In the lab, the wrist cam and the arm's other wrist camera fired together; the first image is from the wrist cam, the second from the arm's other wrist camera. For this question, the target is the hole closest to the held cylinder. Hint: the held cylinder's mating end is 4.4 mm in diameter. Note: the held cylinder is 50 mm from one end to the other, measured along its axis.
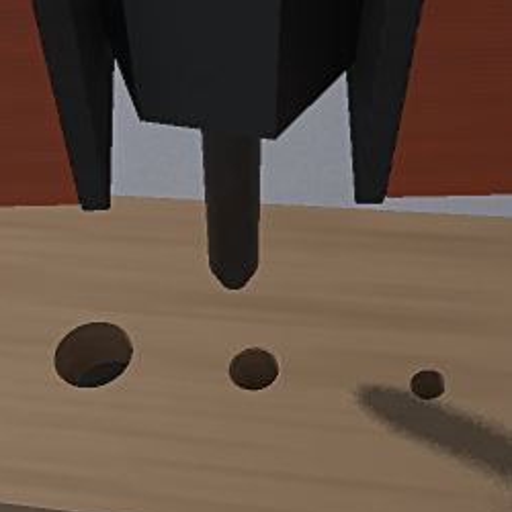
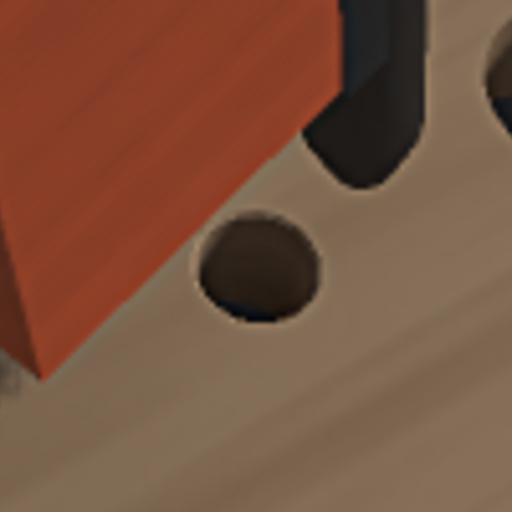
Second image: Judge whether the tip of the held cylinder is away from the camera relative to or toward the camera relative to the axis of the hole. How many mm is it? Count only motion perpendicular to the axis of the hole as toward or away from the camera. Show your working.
The second image: lower end at [362, 158], hole at [256, 267]
The first image: lower end at [234, 277], hole at [254, 368]
Let g be the gap along the axis, d the offset away from the second image's camera, and s the offset to the right in the second image
s ≈ 2.6 mm
In the second image it looks 4.8 mm out along the axis: 0.51 g + 0.86 d - 0.02 s = 4.8
In the first image it looks 8.5 mm out along the axis: 0.58 g - 0.25 d + 0.78 s = 8.5
Solving: g = 10.8 mm, d = -0.8 mm
Final answer: 0.8 mm toward

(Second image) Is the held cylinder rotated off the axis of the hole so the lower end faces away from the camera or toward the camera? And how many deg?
3 degrees away
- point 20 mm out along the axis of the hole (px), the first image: [225, 231]
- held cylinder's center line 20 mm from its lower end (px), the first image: [231, 132]
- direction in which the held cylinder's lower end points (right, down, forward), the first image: [0.02, 0.36, 0.93]
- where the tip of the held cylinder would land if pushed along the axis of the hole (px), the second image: [314, 302]
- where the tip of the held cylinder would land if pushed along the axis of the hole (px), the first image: [249, 347]
